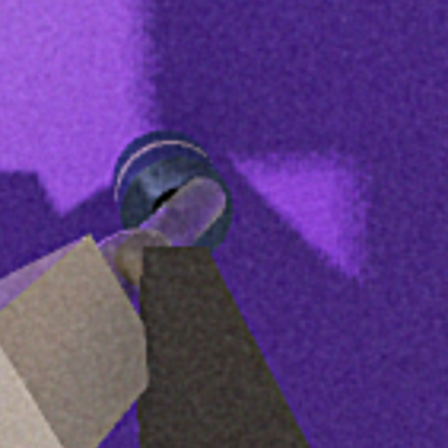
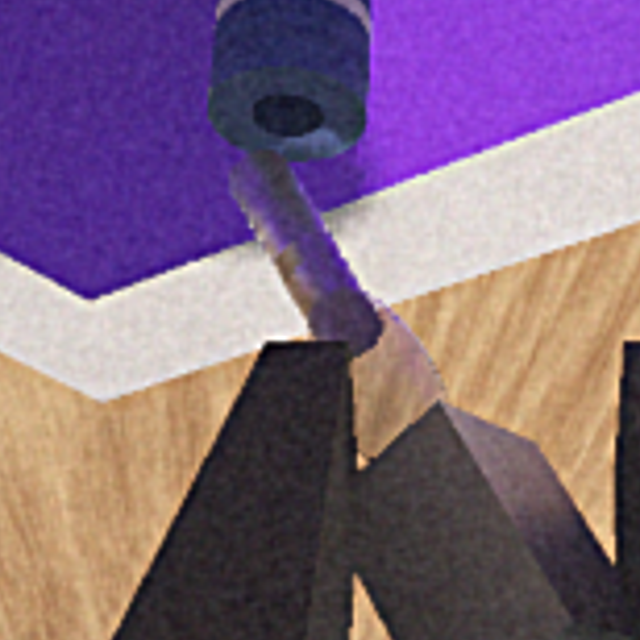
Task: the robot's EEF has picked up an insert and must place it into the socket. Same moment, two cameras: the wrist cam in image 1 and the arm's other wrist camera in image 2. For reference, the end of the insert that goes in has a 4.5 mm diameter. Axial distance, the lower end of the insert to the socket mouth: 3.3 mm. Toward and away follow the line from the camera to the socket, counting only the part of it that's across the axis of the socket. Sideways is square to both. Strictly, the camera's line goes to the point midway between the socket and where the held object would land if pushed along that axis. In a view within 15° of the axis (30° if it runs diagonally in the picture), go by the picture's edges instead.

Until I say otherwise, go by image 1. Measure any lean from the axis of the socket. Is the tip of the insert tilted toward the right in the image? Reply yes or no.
yes
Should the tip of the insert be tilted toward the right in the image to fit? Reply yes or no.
no
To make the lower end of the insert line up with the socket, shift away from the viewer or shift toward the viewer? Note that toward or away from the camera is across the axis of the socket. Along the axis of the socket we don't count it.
away
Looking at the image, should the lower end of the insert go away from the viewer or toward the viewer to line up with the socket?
away
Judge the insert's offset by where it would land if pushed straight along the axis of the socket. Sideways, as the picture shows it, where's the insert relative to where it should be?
Too far right
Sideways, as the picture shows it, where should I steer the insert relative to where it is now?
Further left
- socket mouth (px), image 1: (177, 212)
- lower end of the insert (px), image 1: (204, 198)
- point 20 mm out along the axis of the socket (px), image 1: (202, 272)
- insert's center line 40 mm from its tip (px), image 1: (9, 390)
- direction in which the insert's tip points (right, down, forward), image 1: [0.46, -0.38, 0.80]
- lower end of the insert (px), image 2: (256, 172)
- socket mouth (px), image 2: (287, 116)
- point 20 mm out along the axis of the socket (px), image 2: (269, 367)
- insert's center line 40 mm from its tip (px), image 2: (521, 626)
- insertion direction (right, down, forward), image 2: [0.00, -0.89, 0.46]
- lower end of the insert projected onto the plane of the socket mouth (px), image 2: (259, 134)
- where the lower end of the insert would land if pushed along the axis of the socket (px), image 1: (200, 190)
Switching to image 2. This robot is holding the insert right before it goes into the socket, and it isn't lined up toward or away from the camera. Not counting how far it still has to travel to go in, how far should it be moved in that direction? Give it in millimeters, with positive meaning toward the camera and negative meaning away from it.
+2.6 mm
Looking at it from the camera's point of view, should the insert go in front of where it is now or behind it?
front
